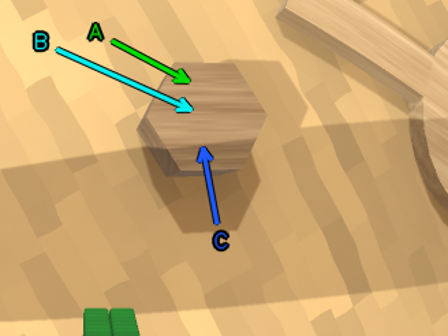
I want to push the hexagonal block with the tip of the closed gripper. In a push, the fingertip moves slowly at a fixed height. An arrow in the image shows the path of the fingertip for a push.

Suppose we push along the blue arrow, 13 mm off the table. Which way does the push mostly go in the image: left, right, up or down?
up

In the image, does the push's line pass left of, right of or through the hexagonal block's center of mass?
Through it

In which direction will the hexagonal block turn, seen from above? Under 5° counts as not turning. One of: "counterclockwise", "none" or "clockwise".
none
